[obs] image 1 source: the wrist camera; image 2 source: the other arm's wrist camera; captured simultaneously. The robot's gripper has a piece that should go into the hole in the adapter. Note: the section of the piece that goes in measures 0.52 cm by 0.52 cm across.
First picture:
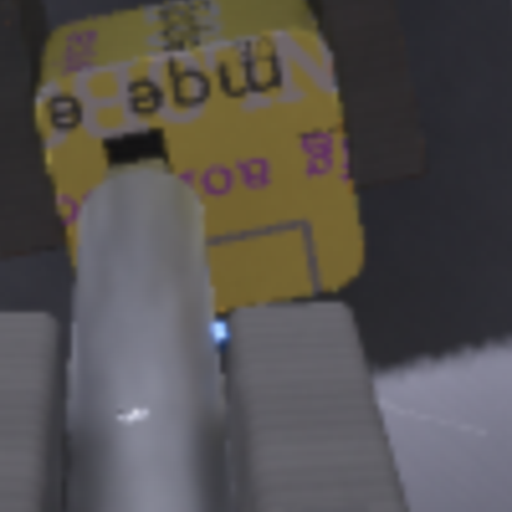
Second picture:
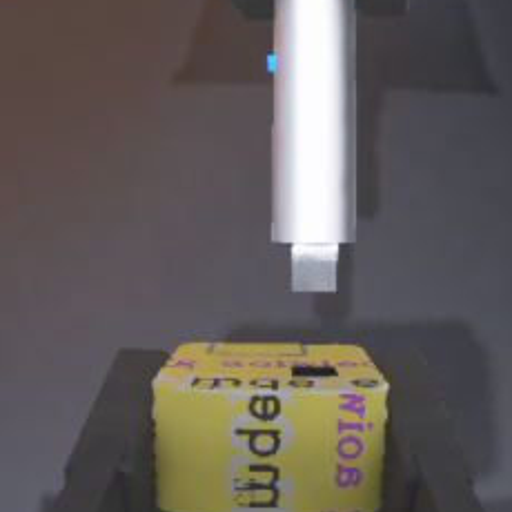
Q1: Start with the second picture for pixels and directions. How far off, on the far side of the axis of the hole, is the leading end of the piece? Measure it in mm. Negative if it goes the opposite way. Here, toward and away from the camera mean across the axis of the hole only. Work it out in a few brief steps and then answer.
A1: The second picture: tip at (313, 289), hole at (314, 371)
The first picture: tip at (140, 188), hole at (138, 160)
Let g be the gap along the axis, d the offset away from the second picture's camera, and s the offset to the right in the second picture
s ≈ -0.3 mm
In the second picture it looks 10.0 mm out along the axis: 0.97 g + 0.24 d = 10.0
In the first picture it looks 2.5 mm out along the axis: 0.39 g + 0.91 d + 0.1 s = 2.5
Solving: g = 10.8 mm, d = -1.8 mm
Final answer: -1.8
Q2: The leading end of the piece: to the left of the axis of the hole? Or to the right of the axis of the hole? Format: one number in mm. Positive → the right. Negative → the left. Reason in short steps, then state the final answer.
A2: Tip at (313, 289), hole at (314, 371)
Gap along the axis ≈ 10.7 mm
Pushed straight in, it lands at (311, 374)
Its miss has a component of 2.6 px to the left
Scale that way ≈ 7.97 px/mm
Offset = 2.6 / 7.97 = 0.3 mm
Final answer: -0.3
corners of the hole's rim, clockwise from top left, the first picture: (101, 138), (162, 126), (174, 182), (114, 193)
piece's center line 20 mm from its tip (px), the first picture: (143, 297)
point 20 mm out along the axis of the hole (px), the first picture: (140, 256)
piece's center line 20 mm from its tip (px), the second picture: (314, 126)
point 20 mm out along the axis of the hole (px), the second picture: (316, 214)
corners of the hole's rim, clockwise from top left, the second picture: (290, 366), (334, 366), (339, 376), (291, 376)
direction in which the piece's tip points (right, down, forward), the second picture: [-0.01, 1.00, -0.06]
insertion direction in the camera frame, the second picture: [-0.01, 1.00, -0.06]
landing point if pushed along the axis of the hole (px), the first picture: (138, 142)
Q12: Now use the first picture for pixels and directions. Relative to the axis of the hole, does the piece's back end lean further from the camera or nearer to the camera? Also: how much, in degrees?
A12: 0 degrees
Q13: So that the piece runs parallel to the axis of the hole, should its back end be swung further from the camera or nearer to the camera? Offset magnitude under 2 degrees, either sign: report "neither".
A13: neither
